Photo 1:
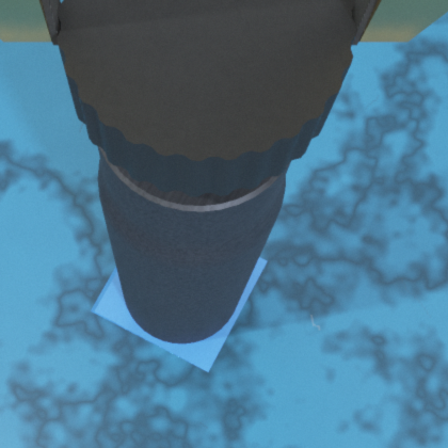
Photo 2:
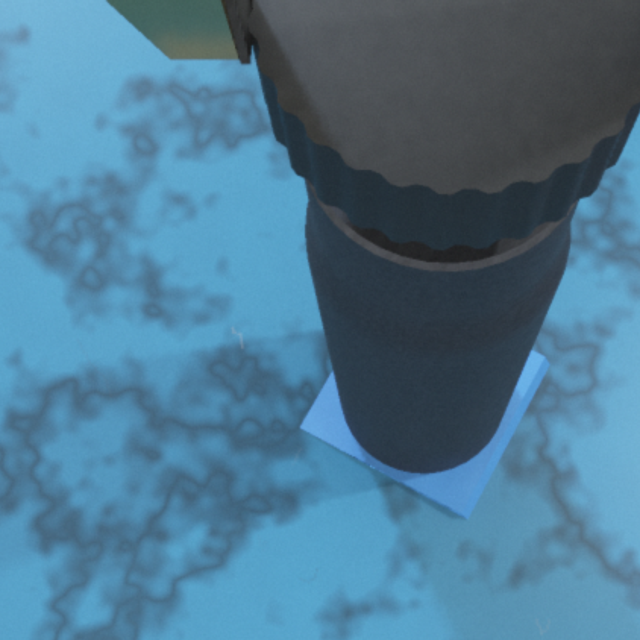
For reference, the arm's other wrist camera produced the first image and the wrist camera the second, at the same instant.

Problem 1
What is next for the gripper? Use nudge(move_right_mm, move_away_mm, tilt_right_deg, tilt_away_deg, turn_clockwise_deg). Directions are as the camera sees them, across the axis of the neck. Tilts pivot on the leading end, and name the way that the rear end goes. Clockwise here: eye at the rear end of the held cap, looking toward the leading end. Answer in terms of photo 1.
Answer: nudge(0.0, -0.2, 0, 0, 0)
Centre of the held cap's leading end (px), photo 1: [202, 71]
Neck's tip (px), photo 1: [198, 109]
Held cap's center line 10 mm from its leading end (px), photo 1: [205, 29]
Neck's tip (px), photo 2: [446, 127]
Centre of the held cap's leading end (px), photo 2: [451, 73]
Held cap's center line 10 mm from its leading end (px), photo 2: [457, 11]
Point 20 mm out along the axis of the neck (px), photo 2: [456, 17]
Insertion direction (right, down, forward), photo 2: [0.00, 0.19, 0.98]
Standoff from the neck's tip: 11.0 mm
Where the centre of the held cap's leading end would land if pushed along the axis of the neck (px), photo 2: [446, 129]
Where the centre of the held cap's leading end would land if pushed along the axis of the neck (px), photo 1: [198, 108]
